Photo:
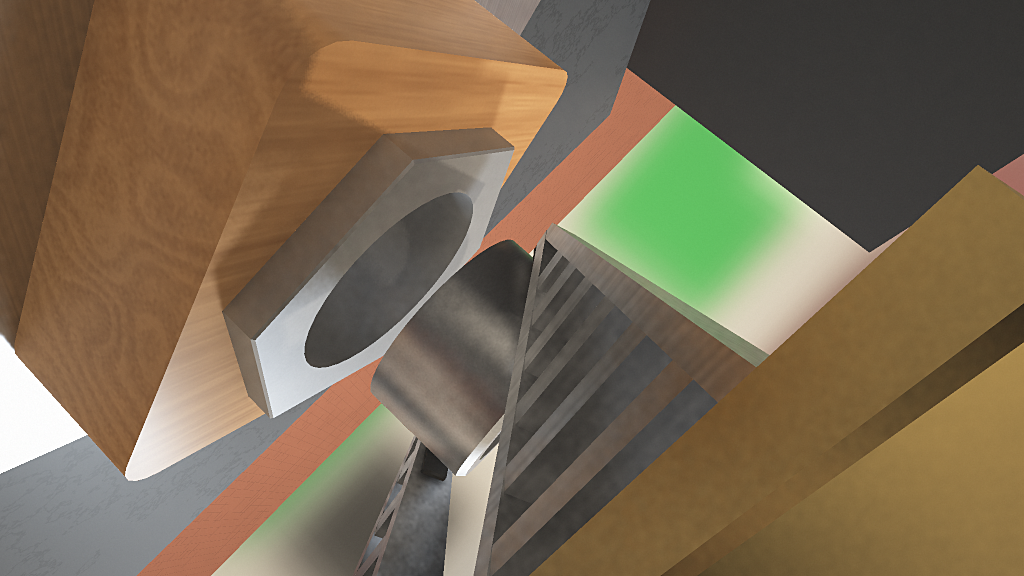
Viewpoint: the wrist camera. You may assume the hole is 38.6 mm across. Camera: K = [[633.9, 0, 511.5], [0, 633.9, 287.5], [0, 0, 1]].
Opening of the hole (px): (395, 282)
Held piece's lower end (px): (447, 318)
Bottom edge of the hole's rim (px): (315, 367)
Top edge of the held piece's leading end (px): (516, 244)
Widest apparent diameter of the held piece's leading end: 208 px
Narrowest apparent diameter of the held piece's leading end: 47 px
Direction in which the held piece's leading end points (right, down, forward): [-0.74, -0.65, 0.18]
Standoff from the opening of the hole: 11.2 mm
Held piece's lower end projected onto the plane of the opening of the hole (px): (399, 275)
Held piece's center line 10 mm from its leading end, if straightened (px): (491, 359)
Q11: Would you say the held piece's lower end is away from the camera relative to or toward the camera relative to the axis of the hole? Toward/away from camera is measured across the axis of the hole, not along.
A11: Toward
